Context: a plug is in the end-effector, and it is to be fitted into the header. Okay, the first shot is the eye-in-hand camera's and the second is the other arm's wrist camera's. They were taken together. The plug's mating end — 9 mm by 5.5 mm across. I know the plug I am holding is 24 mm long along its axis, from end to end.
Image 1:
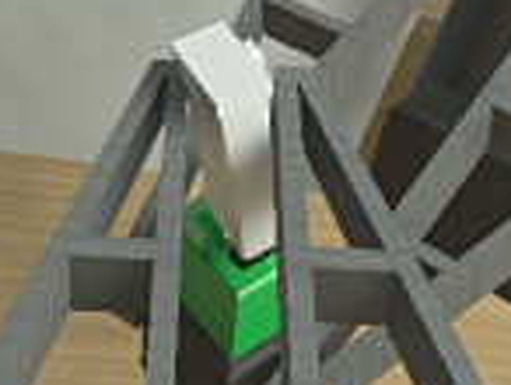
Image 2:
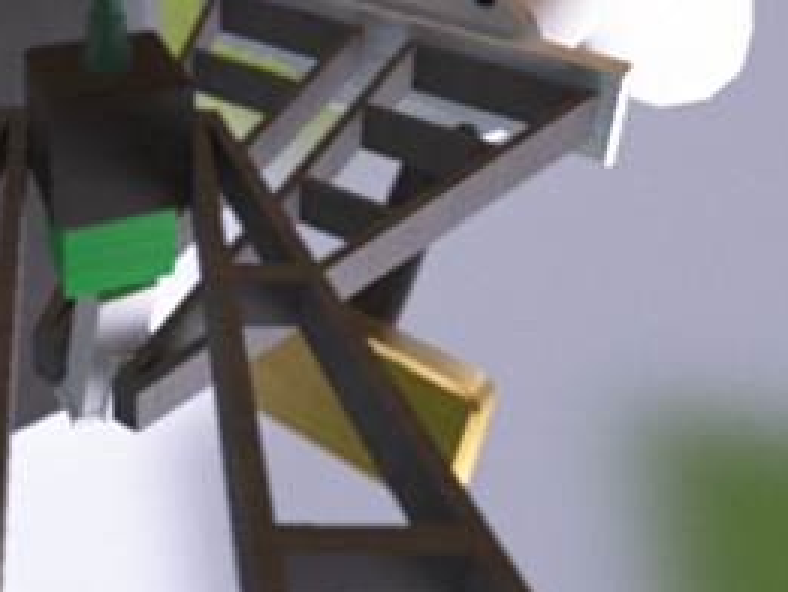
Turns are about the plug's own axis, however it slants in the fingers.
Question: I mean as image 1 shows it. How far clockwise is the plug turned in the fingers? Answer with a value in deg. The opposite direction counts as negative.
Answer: -28

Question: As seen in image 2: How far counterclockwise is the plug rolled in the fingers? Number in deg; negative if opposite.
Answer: -28
